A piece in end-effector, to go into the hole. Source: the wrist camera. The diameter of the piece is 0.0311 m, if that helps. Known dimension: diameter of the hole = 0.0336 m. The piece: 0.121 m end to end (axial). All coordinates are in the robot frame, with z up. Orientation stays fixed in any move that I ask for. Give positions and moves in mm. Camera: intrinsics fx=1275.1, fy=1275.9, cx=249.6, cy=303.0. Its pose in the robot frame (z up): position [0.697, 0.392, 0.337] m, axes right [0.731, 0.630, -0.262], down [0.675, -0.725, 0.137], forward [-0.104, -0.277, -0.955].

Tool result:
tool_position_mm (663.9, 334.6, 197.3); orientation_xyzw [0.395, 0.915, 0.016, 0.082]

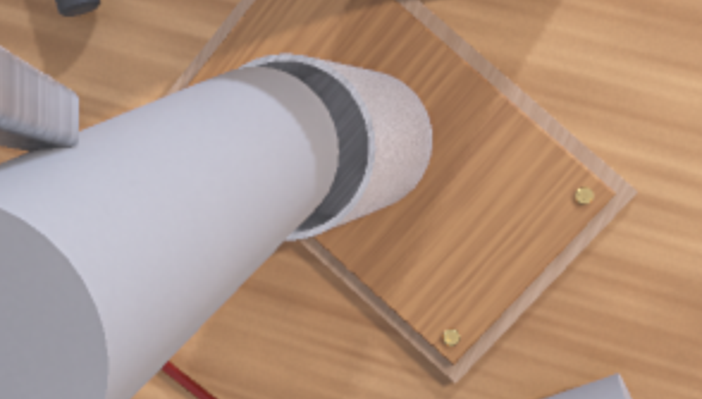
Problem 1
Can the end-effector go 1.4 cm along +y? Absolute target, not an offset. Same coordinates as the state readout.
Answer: (663.9, 348.6, 197.3)
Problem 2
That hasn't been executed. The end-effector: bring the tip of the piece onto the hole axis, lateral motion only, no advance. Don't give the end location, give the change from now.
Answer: (1.9, 1.9, 0.0)
